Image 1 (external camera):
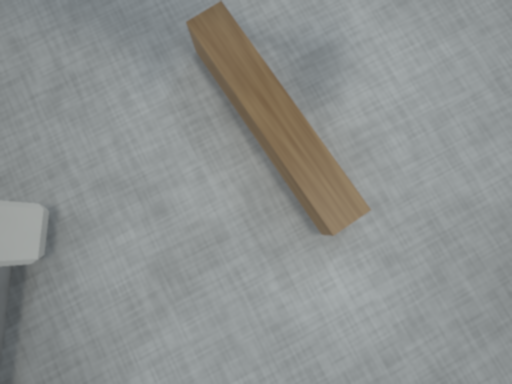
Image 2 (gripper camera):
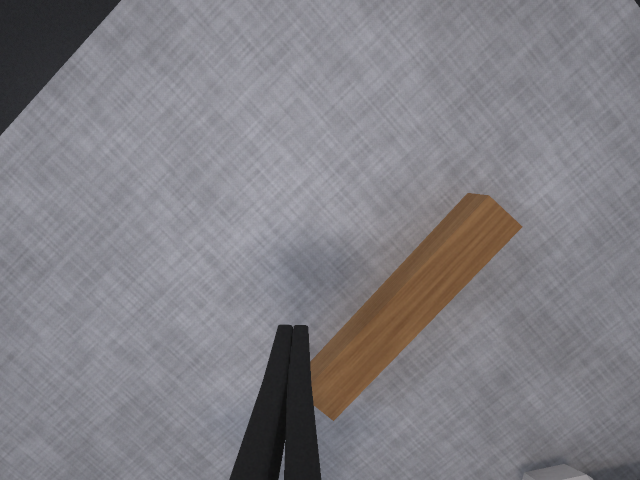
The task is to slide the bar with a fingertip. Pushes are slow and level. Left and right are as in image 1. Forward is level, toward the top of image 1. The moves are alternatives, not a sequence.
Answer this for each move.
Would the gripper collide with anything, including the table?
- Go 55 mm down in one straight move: No.
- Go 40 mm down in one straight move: No.
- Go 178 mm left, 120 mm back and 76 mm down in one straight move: Yes.
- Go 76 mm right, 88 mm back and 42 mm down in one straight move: No.
